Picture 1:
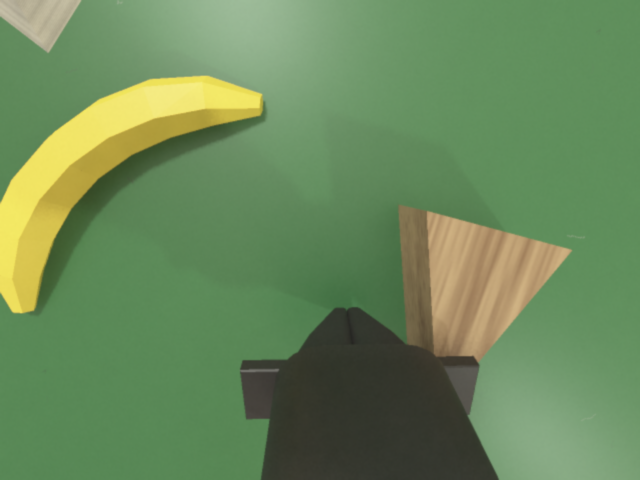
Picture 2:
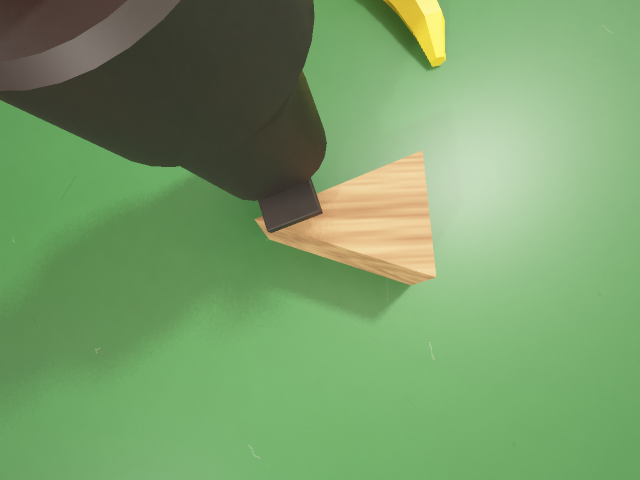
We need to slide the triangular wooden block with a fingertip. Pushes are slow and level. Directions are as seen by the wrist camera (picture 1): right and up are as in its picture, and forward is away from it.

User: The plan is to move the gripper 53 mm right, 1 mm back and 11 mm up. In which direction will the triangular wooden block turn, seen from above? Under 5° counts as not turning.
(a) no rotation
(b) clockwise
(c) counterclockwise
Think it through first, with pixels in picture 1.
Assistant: The push goes from [346, 312] to [450, 291].
In picture 1, it goes mostly right.
The center of mass is at [454, 278]. Projected to the push's height, it's at [440, 269].
The push's line passes below the center of mass.
Pushing right, below the center of mass, turns it counterclockwise.
Answer: c
